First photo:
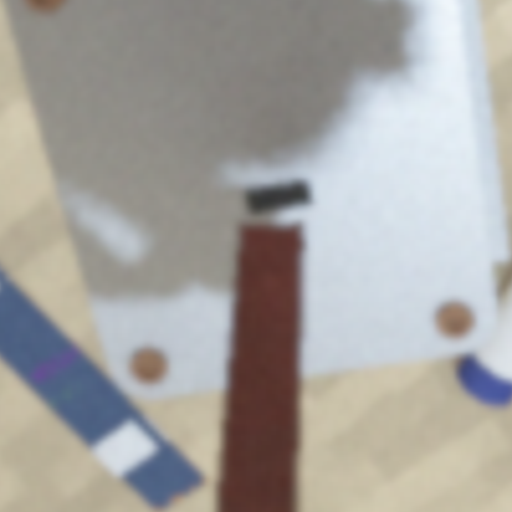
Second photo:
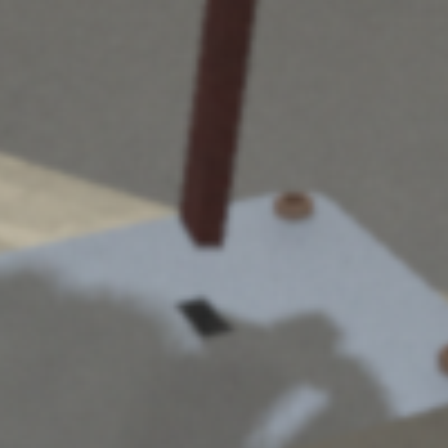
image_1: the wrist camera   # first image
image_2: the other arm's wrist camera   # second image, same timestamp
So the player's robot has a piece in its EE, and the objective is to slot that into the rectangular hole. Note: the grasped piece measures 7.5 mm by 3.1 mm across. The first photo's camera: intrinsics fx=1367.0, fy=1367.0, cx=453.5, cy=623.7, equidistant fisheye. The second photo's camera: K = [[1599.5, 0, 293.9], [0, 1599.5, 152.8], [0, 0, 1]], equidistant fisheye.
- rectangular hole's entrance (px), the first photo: x=278, y=197
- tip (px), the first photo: x=273, y=232
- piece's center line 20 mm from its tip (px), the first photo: x=266, y=339
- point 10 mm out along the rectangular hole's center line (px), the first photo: x=273, y=231
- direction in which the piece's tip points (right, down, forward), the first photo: [-0.06, -0.77, 0.63]
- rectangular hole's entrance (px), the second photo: x=203, y=317
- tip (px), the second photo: x=200, y=235
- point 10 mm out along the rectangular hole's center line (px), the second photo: x=200, y=237
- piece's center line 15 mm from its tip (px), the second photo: x=217, y=104
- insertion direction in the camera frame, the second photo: [0.00, 0.91, 0.42]
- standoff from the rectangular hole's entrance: 10.2 mm
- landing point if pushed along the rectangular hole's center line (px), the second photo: x=202, y=317
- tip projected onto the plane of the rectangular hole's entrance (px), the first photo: x=278, y=196
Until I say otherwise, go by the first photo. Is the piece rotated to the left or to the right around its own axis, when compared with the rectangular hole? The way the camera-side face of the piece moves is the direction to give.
right
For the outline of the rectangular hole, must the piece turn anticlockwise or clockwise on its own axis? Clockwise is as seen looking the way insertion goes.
anticlockwise
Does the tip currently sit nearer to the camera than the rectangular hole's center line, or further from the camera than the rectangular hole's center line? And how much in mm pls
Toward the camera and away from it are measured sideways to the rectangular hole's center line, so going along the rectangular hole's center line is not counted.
0.1 mm nearer
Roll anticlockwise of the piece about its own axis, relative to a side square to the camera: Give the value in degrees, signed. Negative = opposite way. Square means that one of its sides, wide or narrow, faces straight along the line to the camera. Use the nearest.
6
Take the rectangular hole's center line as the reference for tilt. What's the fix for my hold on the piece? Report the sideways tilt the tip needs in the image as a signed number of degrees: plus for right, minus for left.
3°
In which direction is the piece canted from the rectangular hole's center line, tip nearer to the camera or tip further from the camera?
nearer
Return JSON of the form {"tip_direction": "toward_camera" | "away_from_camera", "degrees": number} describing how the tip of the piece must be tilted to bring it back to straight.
{"tip_direction": "away_from_camera", "degrees": 8}
